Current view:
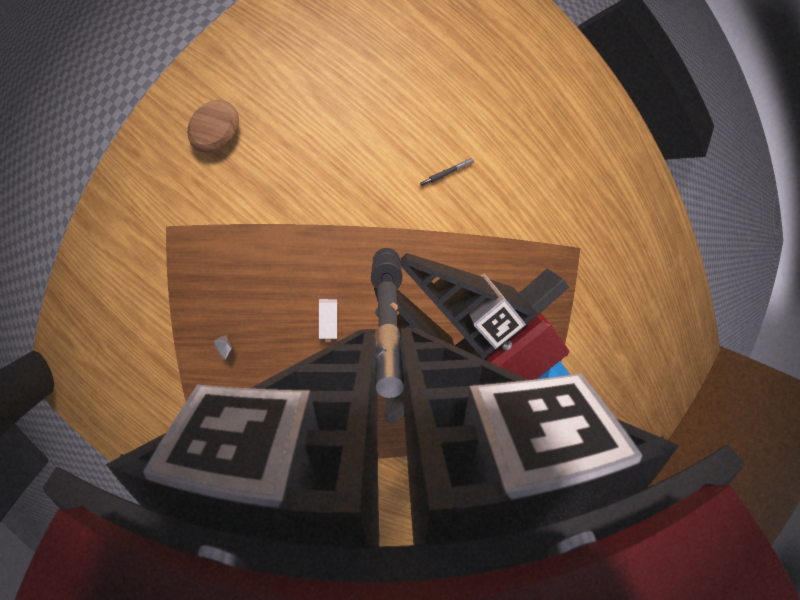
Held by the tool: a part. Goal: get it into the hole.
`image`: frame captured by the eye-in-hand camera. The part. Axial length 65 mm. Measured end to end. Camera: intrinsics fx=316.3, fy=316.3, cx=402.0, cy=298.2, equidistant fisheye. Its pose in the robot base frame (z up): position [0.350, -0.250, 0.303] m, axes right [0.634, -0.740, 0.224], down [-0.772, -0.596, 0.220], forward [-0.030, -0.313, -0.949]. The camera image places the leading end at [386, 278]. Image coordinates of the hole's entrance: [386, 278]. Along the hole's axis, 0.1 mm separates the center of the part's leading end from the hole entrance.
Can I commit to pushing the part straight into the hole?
Yes. It's lined up and straight, so push it straight in.
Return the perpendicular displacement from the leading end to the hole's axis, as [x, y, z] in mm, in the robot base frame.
[0.0, 0.0, 0.0]
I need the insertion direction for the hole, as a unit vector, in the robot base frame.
[0.26, 0.00, -0.97]
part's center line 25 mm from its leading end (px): [387, 305]
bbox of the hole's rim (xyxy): [380, 272, 392, 283]
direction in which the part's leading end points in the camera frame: [-0.05, -0.41, 0.91]
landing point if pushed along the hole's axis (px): [386, 278]
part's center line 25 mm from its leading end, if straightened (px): [387, 305]
